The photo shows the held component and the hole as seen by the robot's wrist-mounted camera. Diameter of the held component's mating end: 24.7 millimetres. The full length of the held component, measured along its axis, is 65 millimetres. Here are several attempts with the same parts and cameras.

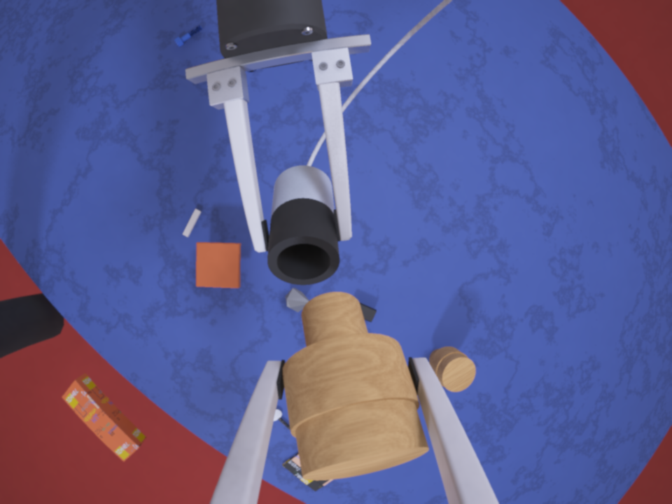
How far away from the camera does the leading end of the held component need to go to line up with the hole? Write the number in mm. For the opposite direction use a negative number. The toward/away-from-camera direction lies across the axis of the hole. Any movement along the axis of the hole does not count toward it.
0.4
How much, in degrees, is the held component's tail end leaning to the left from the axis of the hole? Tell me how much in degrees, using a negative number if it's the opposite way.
-7
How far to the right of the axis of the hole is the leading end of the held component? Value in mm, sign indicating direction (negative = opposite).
10.8
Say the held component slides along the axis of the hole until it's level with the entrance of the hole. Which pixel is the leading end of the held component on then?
[326, 261]
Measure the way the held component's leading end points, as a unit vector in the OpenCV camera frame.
[-0.19, -0.71, 0.68]

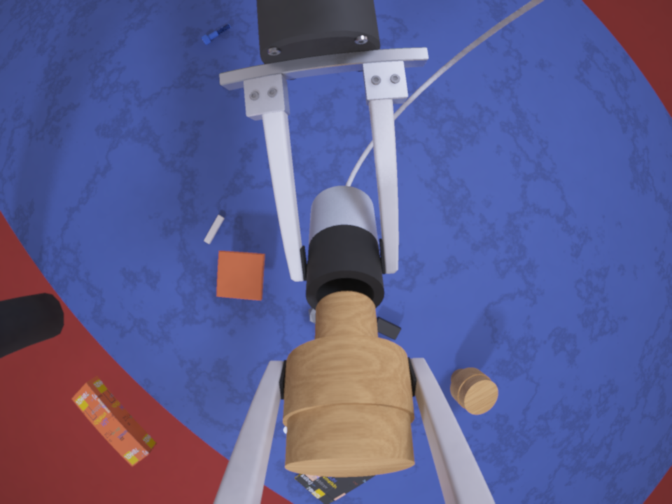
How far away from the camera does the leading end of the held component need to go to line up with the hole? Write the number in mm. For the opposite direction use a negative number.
0.0
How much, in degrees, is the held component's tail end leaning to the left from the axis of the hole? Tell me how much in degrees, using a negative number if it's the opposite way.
0
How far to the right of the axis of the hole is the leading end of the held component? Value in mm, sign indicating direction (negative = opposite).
0.0
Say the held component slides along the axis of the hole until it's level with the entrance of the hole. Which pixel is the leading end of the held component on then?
[345, 296]
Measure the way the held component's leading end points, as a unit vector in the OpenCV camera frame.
[-0.01, -0.72, 0.69]

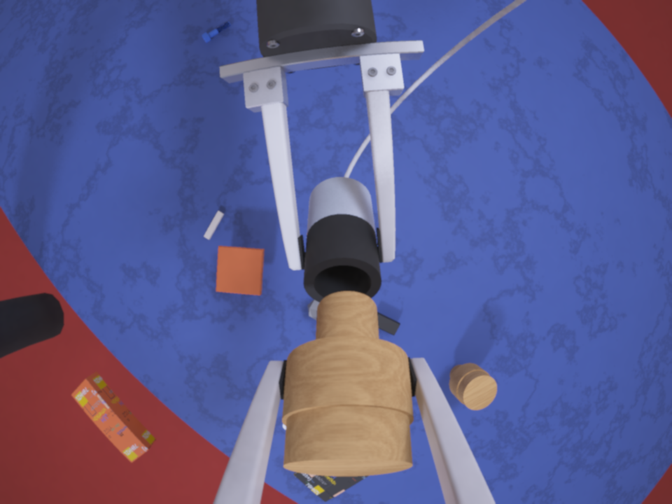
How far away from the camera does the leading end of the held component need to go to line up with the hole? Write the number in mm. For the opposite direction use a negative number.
-1.8
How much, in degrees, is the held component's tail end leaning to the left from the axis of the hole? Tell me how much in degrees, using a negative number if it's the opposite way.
1
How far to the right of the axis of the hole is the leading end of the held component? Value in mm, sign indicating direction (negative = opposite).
1.6
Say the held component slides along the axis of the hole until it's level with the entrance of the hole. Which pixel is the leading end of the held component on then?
[346, 286]
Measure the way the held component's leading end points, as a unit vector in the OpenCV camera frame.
[0.01, -0.73, 0.68]

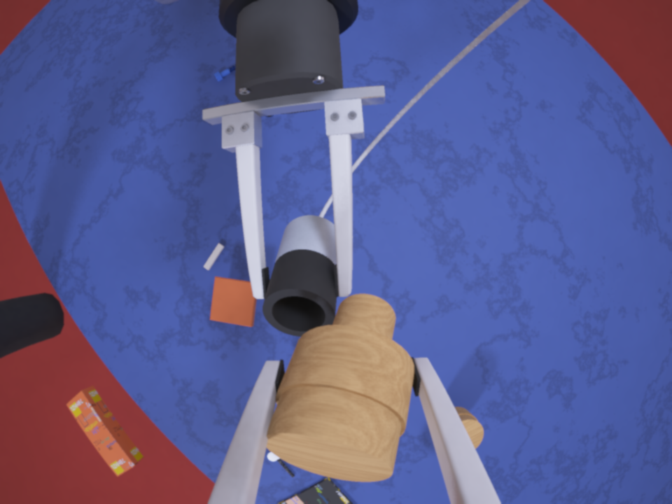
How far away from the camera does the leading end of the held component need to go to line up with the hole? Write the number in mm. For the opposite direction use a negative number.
12.2
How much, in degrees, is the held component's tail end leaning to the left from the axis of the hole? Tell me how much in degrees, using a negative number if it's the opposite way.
11
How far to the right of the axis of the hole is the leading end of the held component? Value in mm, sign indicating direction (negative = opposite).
30.0
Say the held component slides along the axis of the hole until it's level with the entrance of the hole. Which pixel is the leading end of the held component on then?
[367, 303]
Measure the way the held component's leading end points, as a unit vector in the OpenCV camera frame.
[0.25, -0.61, 0.75]

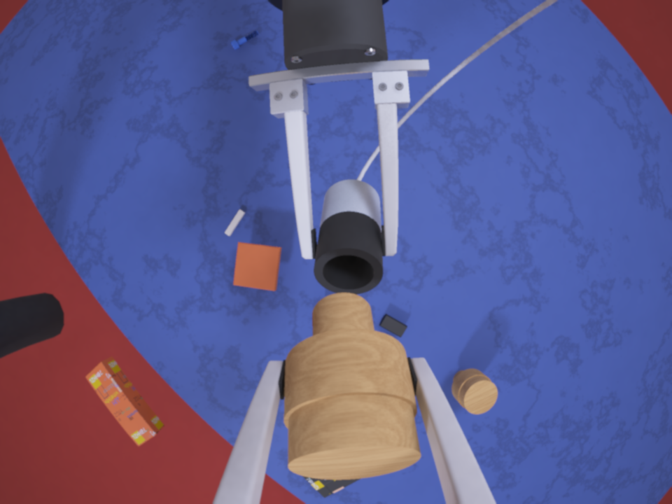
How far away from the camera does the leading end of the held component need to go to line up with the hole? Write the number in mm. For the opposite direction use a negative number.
6.0
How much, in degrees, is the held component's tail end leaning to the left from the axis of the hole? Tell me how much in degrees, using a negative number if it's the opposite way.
-7
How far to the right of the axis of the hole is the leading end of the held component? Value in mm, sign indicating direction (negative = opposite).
-2.0
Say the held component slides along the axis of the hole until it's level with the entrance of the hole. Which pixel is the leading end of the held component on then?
[344, 264]
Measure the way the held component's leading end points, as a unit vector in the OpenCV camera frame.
[-0.06, -0.65, 0.75]
